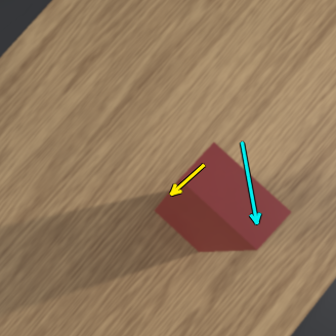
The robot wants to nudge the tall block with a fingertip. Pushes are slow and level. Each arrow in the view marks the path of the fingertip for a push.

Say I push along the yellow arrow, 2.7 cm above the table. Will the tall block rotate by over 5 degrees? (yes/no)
yes
